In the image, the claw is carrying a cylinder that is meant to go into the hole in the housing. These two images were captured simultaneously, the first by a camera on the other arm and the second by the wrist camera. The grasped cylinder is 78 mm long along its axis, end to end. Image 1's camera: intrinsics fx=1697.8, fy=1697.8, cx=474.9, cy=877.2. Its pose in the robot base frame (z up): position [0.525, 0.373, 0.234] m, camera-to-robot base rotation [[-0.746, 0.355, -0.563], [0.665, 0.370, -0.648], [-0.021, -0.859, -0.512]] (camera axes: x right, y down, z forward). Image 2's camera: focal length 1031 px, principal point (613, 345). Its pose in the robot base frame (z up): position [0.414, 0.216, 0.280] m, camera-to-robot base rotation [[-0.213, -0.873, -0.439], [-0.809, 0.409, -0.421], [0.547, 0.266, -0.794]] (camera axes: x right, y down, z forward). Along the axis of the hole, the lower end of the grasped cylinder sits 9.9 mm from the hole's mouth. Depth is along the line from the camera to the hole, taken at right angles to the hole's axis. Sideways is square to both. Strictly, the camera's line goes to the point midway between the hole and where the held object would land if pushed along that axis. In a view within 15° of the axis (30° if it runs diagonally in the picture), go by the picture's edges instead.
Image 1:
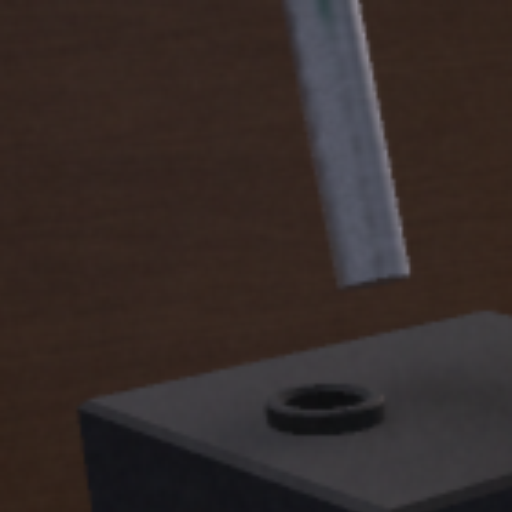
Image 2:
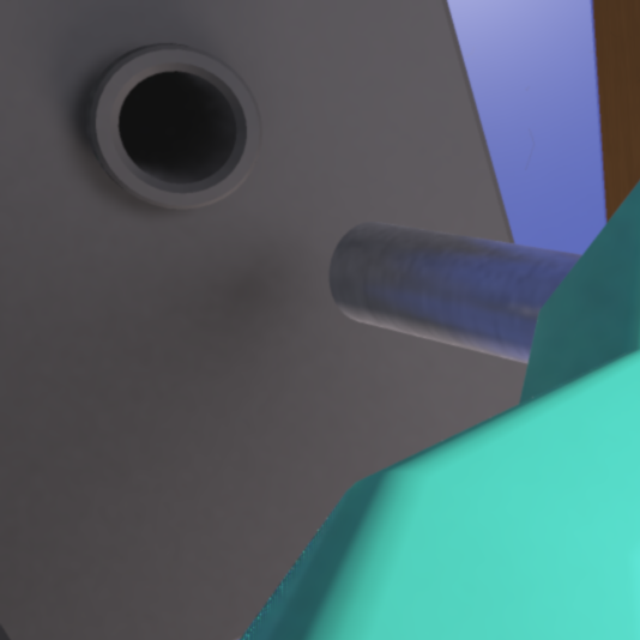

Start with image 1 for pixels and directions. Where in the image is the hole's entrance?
(324, 396)
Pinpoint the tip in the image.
(374, 283)
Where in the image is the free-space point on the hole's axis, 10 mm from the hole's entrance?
(319, 314)
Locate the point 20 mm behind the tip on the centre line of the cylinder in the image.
(343, 122)
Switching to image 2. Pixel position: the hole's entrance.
(180, 129)
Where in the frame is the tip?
(370, 272)
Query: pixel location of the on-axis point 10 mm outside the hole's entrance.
(206, 140)
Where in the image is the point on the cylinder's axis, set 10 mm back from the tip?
(442, 287)
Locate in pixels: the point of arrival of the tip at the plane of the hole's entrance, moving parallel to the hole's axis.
(336, 252)
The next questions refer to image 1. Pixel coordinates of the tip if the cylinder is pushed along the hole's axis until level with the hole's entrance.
(378, 359)
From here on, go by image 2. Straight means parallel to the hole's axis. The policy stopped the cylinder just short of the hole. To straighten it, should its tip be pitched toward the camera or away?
Its tip should be pitched away from the camera.
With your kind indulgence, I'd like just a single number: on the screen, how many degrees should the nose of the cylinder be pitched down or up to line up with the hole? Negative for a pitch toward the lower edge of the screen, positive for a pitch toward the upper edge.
+12°
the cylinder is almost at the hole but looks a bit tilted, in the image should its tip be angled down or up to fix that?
its tip should be angled up.
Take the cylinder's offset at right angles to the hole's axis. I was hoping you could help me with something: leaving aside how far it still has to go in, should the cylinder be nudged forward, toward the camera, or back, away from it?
forward
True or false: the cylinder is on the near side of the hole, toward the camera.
False
